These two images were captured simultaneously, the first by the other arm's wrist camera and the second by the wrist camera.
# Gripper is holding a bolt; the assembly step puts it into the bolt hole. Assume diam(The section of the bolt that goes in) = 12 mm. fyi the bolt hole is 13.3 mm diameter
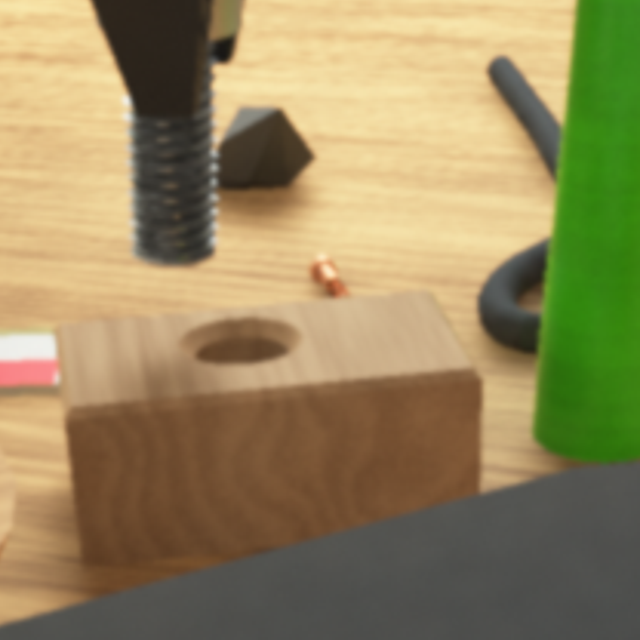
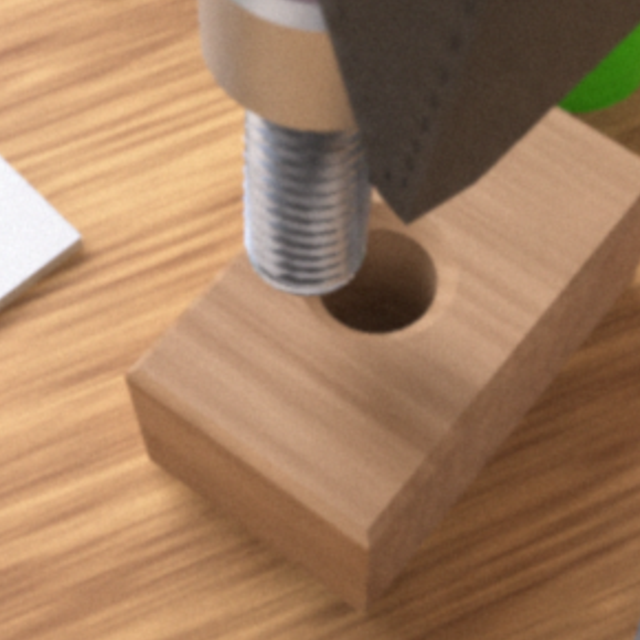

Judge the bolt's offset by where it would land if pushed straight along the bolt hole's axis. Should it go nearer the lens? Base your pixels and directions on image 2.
No
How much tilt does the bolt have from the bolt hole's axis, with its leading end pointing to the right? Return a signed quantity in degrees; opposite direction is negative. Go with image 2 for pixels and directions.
-3
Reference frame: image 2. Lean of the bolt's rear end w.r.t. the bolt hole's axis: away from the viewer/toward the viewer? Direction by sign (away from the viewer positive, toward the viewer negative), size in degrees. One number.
2
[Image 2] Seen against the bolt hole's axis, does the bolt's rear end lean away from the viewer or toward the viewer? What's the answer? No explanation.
Away
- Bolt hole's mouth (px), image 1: (241, 340)
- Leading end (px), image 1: (173, 253)
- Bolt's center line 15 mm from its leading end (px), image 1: (171, 138)
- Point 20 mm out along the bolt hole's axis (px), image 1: (231, 192)
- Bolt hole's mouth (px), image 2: (377, 270)
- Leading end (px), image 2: (305, 247)
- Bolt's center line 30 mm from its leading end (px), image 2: (318, 26)
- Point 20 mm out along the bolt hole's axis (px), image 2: (383, 156)
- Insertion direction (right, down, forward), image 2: [0.00, 0.36, 0.93]
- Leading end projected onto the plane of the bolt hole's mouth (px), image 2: (307, 308)
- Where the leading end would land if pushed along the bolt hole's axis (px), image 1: (180, 337)
